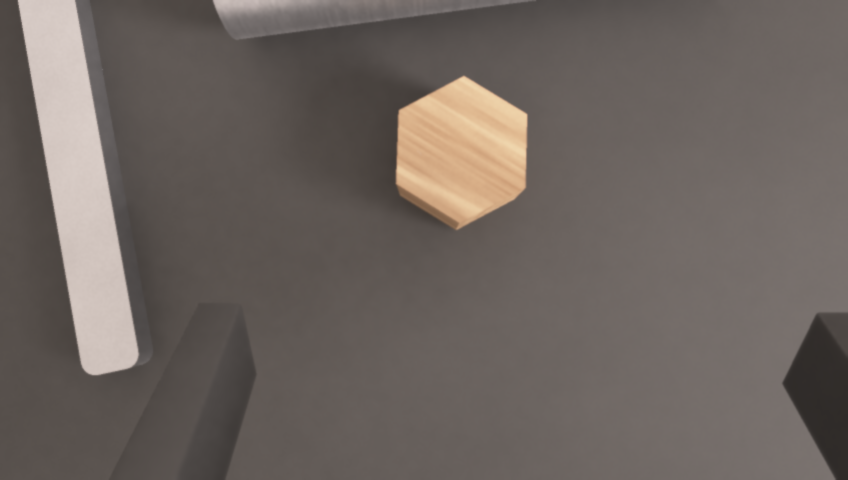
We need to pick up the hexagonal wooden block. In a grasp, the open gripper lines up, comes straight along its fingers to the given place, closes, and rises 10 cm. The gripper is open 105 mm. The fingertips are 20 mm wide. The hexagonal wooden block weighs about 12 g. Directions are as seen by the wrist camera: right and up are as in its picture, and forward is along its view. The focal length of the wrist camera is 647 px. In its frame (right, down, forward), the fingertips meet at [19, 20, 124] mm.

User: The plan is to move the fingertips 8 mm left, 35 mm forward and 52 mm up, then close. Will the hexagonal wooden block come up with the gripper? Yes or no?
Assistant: Yes

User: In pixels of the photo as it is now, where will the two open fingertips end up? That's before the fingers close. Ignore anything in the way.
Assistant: [253, 109] and [680, 114]
